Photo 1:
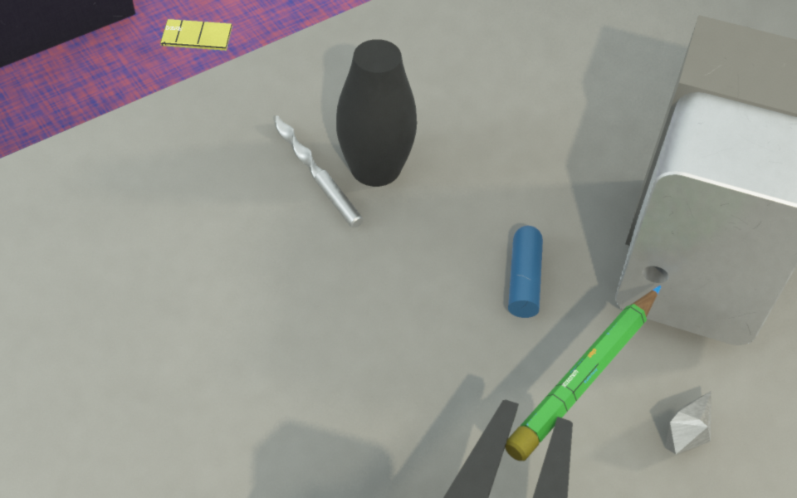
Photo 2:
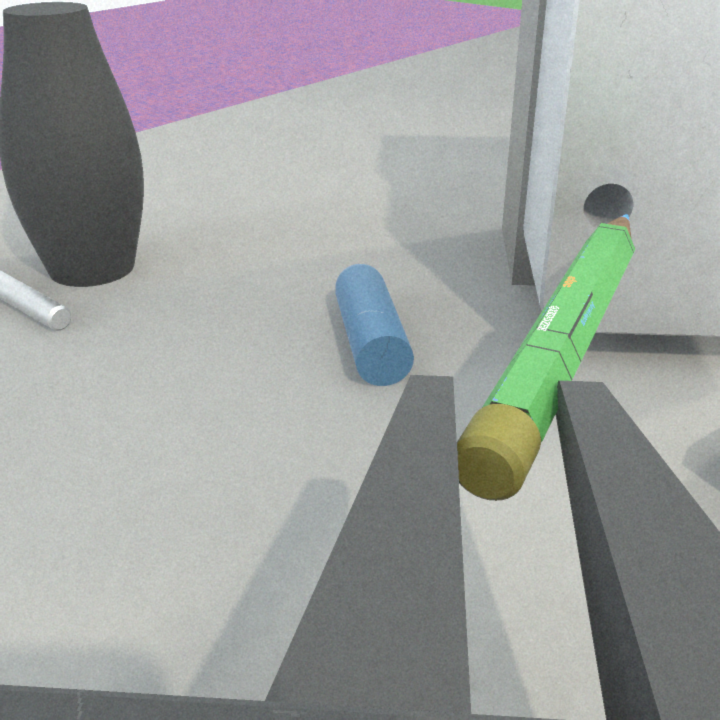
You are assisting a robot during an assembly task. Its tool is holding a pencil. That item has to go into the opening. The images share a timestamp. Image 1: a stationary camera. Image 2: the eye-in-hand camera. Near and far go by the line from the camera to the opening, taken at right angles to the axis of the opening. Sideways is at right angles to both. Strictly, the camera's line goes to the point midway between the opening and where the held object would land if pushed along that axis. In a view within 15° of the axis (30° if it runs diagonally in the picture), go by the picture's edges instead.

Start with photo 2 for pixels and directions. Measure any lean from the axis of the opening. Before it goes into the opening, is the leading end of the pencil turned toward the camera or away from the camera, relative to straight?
away

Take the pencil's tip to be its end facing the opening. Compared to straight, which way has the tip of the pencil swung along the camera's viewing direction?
Away from the camera

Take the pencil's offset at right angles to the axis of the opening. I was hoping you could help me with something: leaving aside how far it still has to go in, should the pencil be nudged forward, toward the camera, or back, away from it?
forward

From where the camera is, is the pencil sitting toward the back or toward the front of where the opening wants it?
back

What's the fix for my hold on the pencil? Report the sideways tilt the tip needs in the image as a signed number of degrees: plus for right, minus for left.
-17°

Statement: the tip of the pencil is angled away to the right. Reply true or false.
true

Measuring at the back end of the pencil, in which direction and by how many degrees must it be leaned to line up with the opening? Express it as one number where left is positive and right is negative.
-17°

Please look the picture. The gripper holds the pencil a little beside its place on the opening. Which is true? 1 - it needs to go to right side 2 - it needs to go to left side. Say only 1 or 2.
2
